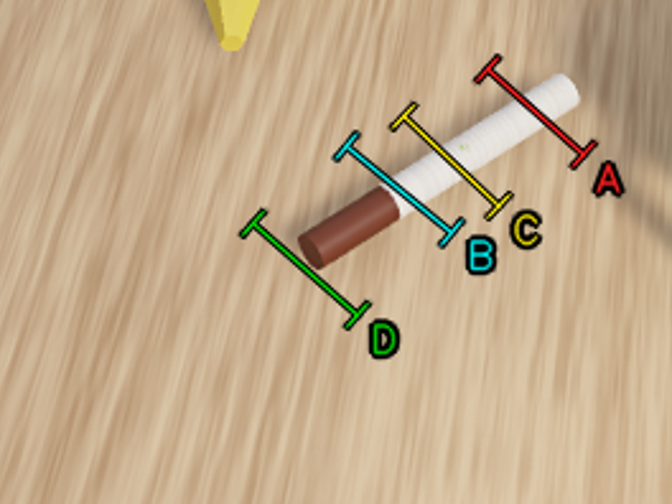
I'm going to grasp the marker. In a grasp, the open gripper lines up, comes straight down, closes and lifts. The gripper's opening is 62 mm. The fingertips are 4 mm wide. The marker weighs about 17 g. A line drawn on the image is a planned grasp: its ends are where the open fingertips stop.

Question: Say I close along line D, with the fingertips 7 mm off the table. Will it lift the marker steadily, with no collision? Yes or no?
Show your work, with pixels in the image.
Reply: Open fingertips: [253, 223] and [357, 315]
Way in: clear.
Between the pads: nothing. They close 4 mm to the side of it.
Answer: No
